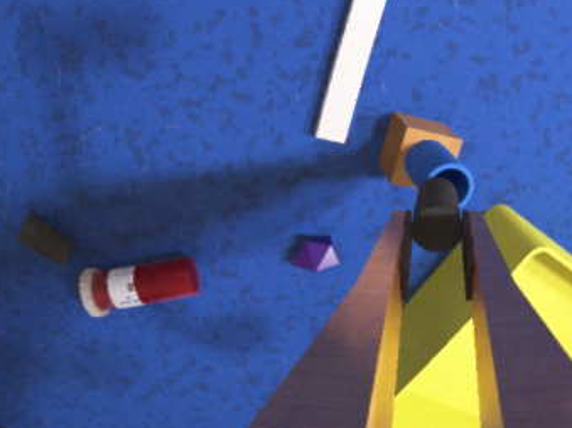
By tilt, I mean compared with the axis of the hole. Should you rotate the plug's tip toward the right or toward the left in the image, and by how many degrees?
Toward the left, 17.4°

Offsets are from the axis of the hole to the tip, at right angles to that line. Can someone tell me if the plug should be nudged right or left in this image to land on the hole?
It should be nudged right.

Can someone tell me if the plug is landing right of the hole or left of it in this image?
It's landing left of it.

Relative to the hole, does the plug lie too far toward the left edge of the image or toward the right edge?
It lies too far toward the left edge.
